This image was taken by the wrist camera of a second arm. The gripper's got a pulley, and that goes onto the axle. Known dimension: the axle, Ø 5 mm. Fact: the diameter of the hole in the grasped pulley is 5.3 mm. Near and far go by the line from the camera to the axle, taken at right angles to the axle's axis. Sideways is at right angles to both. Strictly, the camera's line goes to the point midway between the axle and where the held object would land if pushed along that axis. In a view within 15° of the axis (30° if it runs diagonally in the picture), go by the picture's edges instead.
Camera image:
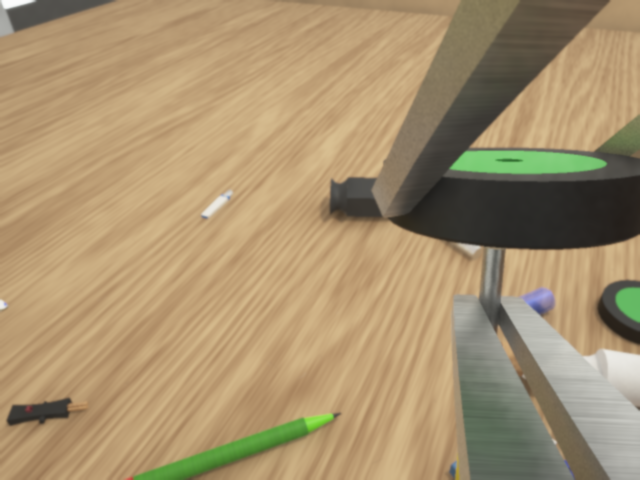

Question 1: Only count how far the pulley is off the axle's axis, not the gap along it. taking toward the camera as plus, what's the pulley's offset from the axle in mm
+14 mm
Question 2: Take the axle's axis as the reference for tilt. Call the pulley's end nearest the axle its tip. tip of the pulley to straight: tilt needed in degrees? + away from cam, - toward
-5°
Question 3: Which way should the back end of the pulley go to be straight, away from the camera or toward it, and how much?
Away from the camera, 5 degrees.
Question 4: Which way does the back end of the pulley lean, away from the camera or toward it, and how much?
Toward the camera, 5 degrees.
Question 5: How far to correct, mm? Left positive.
1 mm
